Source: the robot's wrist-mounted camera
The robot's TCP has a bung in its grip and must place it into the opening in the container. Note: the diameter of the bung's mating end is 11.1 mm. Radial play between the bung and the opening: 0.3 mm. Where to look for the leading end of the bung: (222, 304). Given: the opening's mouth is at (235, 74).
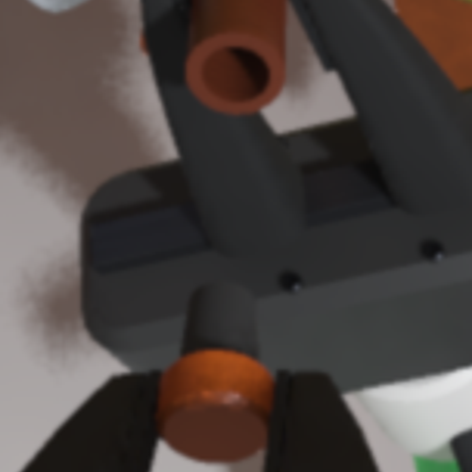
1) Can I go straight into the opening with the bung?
Yes. It's lined up and straight, so push it straight in.
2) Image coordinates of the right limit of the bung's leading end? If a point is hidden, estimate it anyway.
(256, 306)
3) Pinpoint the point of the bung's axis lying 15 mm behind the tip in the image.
(218, 386)
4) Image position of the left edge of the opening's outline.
(201, 72)
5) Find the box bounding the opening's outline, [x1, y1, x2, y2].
[201, 46, 270, 102]
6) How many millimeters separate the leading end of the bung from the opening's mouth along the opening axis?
53 mm
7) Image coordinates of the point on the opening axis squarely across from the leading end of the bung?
(222, 304)
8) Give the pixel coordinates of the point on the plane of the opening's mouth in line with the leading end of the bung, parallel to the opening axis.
(235, 74)
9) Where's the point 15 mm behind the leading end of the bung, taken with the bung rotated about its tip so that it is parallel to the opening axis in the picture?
(217, 385)
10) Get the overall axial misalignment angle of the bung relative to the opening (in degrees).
0
